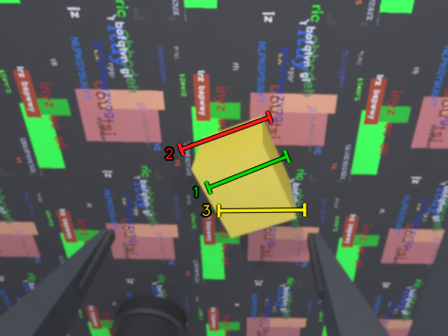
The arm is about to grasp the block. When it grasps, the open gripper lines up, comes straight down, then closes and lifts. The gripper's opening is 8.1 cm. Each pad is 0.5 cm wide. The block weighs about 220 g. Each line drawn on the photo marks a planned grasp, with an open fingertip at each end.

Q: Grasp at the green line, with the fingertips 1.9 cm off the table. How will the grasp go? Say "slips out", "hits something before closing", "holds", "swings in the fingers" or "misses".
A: holds
